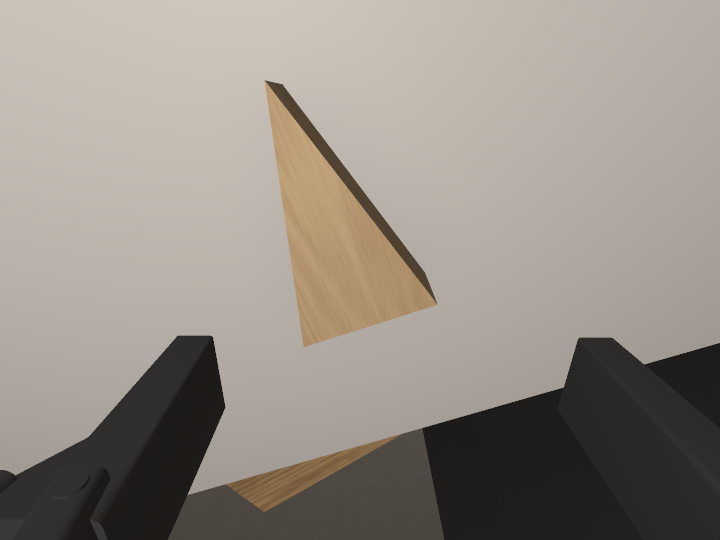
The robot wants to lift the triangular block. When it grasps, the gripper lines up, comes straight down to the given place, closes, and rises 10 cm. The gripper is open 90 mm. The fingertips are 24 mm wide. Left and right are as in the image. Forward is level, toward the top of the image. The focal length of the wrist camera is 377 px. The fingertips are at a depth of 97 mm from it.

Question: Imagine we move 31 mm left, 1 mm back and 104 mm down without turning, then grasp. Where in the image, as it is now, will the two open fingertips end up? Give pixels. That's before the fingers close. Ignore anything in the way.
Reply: (226, 240) and (402, 242)

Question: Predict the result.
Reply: A finger hits the triangular block on the way in.

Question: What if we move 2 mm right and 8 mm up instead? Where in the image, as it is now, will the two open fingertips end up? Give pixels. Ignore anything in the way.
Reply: (216, 395) and (590, 396)

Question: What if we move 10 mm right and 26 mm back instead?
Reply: (269, 447) and (582, 448)
